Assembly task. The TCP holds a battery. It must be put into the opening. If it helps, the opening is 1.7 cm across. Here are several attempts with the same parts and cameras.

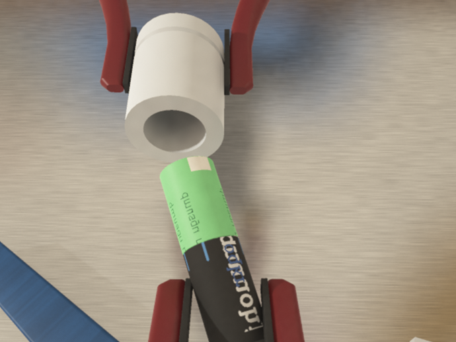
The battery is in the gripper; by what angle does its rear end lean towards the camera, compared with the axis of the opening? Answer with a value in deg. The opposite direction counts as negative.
-10
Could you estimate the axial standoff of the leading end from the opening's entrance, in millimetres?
12.5

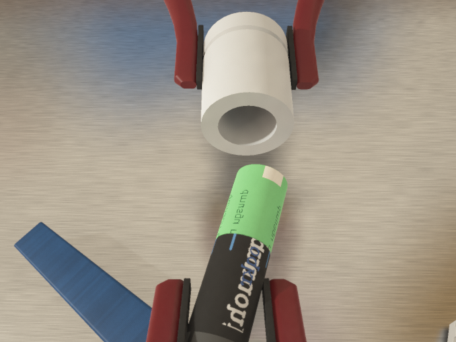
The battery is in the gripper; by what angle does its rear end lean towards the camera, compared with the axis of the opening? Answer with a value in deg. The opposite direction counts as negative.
3
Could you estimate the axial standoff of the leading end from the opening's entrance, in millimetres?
17.2

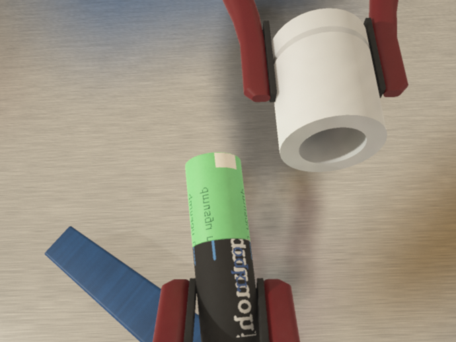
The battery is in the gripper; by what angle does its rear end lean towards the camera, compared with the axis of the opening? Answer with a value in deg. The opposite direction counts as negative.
-7
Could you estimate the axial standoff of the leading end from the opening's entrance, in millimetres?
1.8

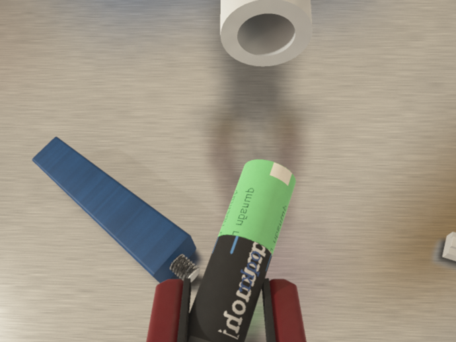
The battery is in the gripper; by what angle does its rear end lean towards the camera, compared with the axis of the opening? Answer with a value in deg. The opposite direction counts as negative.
6
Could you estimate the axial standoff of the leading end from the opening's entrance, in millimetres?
44.1

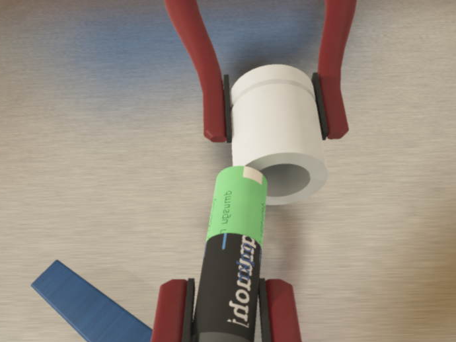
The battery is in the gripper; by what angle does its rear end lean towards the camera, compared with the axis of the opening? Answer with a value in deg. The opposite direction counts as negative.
7
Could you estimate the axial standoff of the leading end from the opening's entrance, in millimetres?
1.4

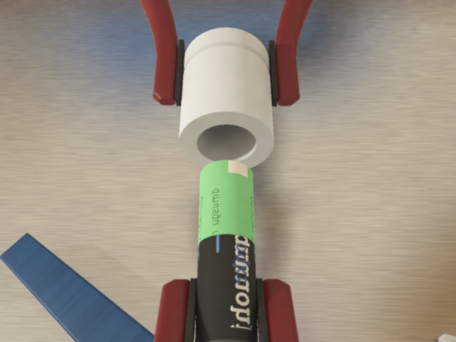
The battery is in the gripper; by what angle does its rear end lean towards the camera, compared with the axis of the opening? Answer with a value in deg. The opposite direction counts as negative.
0
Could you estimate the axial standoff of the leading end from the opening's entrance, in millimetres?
10.3

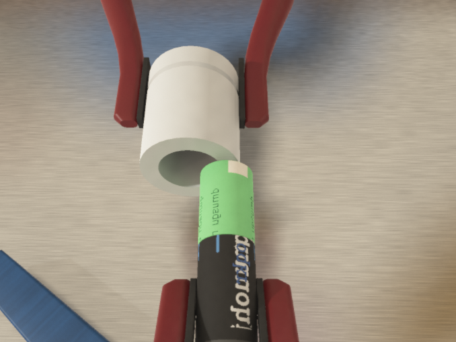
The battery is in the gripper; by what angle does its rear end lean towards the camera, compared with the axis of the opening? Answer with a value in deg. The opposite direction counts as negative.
0
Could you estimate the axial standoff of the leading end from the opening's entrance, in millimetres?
0.1

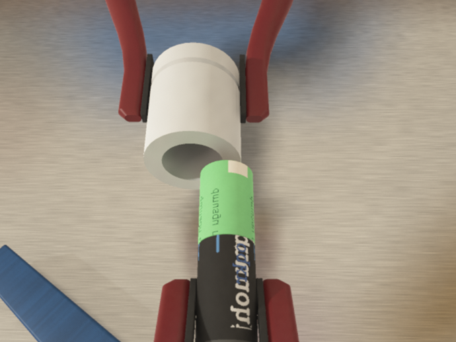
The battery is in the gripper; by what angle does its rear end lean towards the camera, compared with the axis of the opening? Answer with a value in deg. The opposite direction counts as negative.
0
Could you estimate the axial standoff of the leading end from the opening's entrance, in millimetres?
3.8
